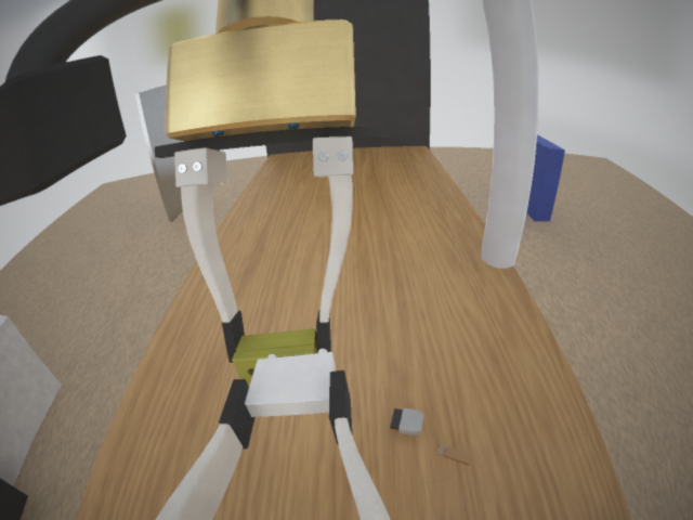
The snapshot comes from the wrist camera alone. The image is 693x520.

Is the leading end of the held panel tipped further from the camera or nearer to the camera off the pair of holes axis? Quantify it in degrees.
0 degrees

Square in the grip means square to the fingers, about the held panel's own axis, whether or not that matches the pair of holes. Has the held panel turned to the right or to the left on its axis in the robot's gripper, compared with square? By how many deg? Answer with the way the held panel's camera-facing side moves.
0 degrees

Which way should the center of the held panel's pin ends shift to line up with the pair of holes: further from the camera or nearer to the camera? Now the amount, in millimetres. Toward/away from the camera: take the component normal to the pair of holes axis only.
14.5 mm further

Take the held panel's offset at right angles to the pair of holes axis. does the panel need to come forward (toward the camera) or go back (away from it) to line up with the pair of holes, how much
back, 14.5 mm

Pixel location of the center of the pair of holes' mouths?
(275,370)

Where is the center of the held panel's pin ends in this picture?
(297,354)

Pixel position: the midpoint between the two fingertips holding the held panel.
(291,390)

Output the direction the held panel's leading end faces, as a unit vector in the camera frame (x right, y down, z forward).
[-0.03, -0.39, 0.92]

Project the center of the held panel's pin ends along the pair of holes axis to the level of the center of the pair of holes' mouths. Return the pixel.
(297,353)

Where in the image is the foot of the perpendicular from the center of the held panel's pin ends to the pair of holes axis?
(275,371)

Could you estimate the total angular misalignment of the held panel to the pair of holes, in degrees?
0
